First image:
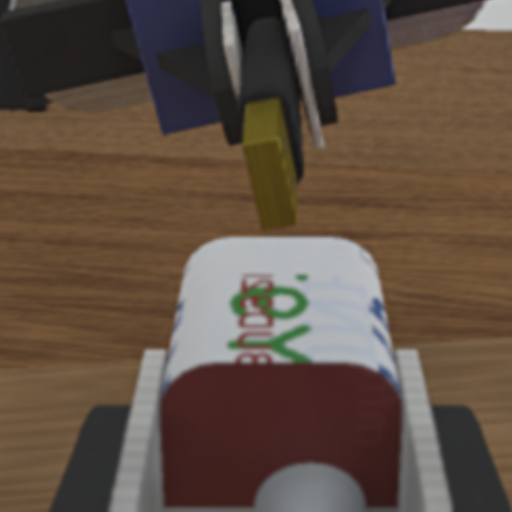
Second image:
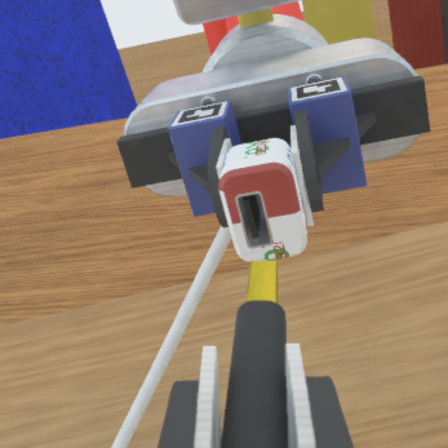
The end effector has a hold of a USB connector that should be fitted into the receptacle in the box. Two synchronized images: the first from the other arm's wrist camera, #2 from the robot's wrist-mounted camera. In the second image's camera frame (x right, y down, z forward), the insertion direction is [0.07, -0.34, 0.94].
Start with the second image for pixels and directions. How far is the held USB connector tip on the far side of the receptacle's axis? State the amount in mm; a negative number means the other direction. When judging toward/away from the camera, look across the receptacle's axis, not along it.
-2

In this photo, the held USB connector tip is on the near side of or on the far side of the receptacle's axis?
Near side

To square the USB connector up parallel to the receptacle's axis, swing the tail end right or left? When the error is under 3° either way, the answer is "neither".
neither

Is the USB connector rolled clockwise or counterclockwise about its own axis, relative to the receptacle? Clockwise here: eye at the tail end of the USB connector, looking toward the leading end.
Clockwise

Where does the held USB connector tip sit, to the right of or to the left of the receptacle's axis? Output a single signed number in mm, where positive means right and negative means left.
3
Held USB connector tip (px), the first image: (270, 185)
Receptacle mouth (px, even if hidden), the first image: (304, 351)
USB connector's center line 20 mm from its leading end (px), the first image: (271, 116)
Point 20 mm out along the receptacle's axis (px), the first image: (299, 229)
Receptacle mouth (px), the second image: (254, 220)
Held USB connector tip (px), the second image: (264, 291)
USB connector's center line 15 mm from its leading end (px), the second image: (261, 356)
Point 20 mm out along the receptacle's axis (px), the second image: (249, 273)
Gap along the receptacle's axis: 28 mm
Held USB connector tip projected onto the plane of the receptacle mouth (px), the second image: (268, 213)
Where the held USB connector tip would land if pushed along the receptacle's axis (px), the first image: (266, 340)

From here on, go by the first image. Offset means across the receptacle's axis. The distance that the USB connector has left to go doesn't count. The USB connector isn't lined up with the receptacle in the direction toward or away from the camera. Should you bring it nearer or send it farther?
Farther

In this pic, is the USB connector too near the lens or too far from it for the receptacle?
Too near
